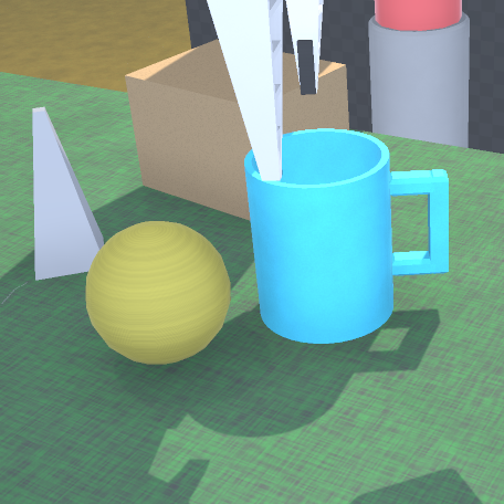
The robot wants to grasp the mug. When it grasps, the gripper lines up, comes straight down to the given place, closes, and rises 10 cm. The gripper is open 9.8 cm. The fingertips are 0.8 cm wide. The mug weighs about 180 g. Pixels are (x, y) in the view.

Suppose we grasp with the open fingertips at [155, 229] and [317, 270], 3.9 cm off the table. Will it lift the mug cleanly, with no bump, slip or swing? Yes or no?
No
